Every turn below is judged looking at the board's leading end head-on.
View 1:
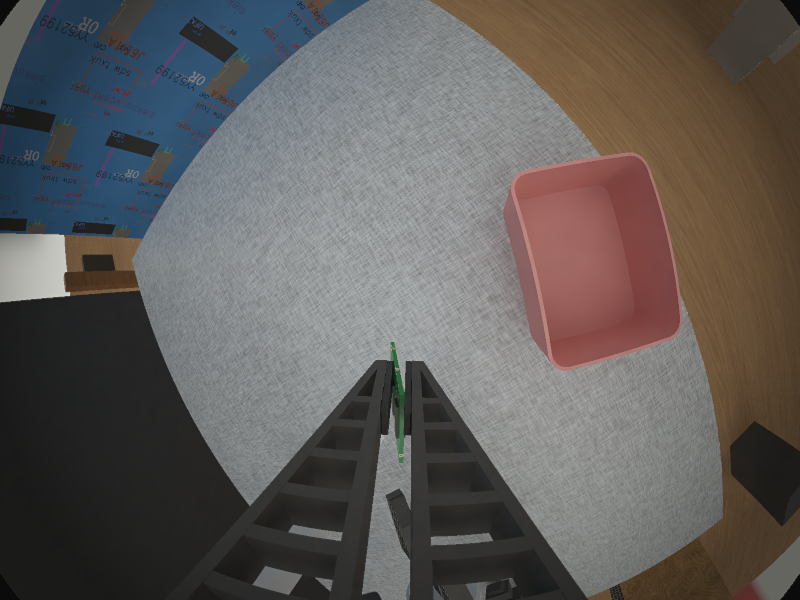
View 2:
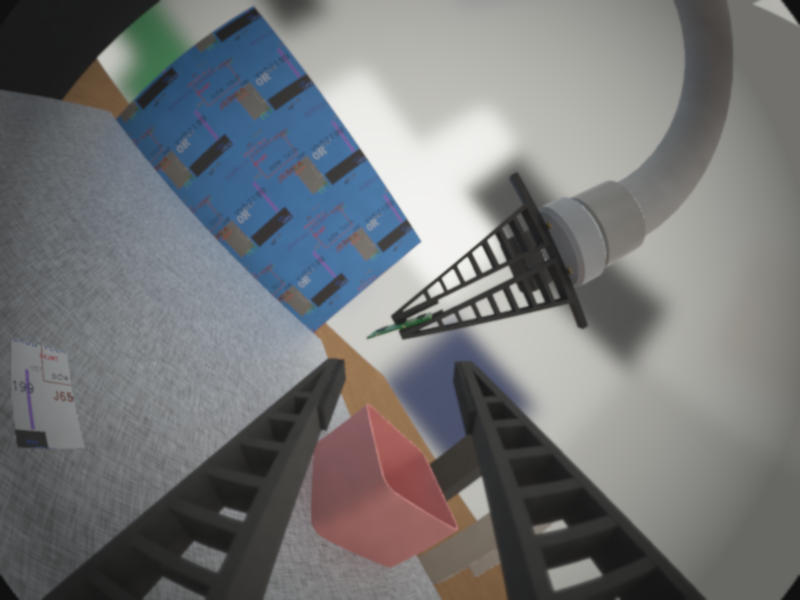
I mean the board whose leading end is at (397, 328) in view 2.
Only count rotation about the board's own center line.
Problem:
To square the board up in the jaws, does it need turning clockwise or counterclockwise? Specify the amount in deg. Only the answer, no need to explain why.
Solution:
Counterclockwise, 7°

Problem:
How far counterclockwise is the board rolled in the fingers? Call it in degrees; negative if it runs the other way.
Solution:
-7

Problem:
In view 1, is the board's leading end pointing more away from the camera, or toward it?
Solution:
Away
